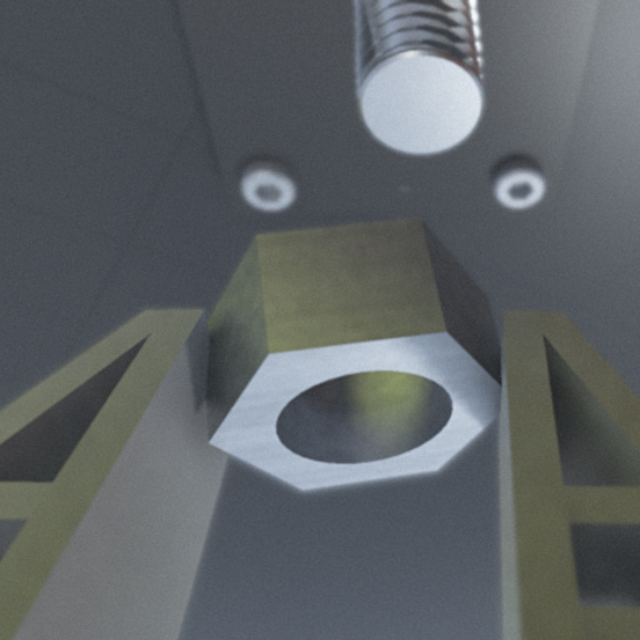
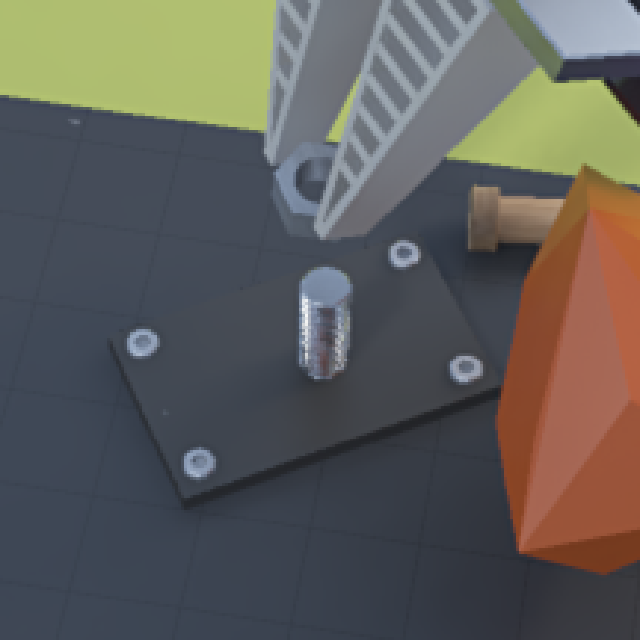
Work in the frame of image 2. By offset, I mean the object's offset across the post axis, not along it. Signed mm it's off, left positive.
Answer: 2.1 mm

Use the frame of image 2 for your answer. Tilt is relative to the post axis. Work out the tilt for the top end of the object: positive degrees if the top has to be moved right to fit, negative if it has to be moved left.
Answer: -4°

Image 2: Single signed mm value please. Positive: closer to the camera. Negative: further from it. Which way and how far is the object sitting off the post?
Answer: -5.4

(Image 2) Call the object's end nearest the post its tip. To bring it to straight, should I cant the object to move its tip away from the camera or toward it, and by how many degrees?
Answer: Tip toward the camera, 6°

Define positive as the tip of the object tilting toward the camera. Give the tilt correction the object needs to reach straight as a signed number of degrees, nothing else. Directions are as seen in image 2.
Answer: 6
